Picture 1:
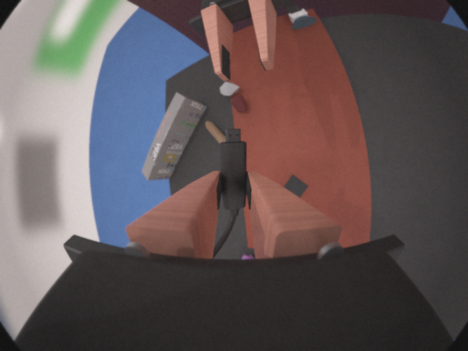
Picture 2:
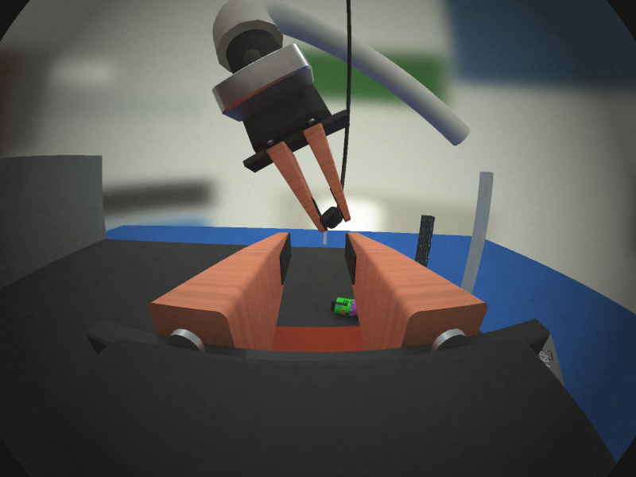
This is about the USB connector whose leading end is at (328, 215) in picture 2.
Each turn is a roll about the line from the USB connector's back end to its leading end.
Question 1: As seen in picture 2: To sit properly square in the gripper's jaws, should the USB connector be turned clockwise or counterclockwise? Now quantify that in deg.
clockwise, 18°

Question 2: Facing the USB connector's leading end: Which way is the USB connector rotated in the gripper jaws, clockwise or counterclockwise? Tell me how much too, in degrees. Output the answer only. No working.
counterclockwise, 18°

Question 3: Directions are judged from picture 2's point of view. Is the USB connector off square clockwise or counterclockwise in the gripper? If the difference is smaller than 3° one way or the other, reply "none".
counterclockwise

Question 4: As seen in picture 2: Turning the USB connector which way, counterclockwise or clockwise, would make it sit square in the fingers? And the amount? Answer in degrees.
clockwise, 18°
